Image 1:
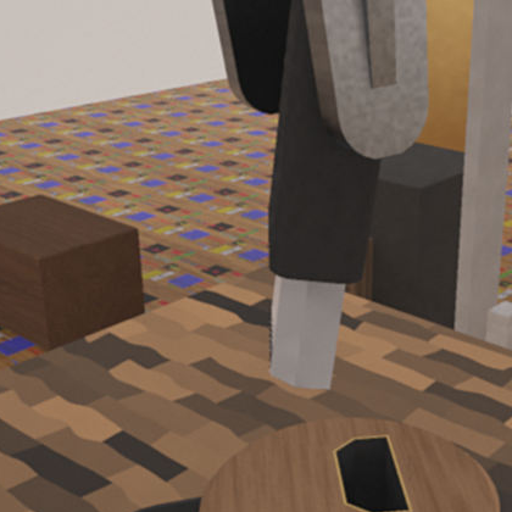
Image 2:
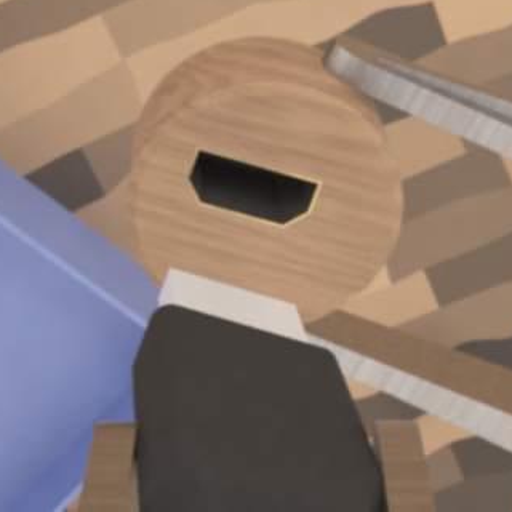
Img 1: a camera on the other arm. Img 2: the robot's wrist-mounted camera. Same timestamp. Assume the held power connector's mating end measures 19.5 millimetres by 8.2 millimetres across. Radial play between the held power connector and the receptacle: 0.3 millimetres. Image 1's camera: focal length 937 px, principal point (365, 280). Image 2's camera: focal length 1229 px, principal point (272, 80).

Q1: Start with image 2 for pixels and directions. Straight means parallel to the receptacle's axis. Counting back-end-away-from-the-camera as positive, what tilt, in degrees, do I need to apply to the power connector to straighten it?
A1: 7 degrees

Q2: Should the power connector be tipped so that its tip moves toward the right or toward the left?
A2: Its tip should move toward the right.

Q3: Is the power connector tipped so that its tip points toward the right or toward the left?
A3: Its tip points toward the left.

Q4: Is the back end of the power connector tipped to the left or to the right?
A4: right

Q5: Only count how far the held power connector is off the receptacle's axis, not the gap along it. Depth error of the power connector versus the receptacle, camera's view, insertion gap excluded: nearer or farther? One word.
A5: farther

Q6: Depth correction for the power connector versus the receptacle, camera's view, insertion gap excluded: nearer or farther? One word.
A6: nearer

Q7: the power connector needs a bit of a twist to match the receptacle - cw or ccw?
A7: ccw

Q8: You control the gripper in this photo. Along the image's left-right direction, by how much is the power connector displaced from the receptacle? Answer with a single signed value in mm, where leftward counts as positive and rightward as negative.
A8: +5.3 mm

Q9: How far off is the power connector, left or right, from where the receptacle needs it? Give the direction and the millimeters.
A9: 5.3 mm left

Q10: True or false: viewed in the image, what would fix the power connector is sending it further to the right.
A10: True
